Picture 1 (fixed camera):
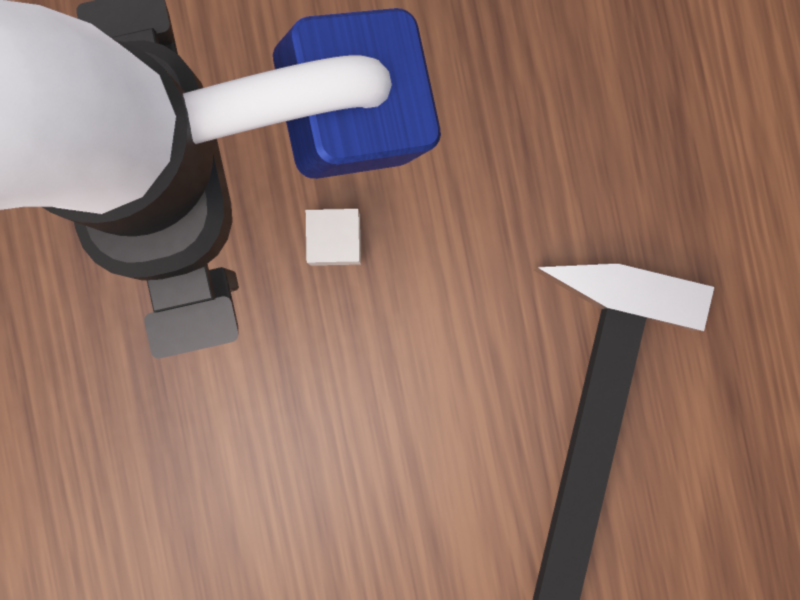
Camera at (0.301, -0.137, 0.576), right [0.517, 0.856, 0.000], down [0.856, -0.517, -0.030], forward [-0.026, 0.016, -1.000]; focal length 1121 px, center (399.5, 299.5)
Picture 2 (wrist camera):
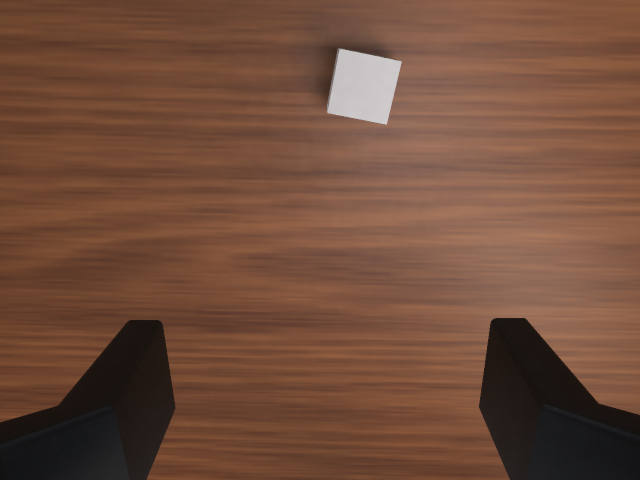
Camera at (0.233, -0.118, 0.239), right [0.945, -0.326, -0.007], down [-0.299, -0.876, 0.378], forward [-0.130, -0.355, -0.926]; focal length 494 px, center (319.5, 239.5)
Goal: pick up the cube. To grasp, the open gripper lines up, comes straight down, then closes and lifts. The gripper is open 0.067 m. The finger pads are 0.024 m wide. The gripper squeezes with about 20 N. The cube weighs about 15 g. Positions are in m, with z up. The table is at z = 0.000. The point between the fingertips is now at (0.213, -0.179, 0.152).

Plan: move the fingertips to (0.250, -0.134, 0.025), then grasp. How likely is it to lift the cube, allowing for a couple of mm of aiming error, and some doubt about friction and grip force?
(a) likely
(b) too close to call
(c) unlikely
b

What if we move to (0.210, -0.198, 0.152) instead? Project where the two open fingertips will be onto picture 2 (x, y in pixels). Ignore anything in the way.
(196, 437) and (490, 436)

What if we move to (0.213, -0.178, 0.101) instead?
(216, 264) and (434, 262)
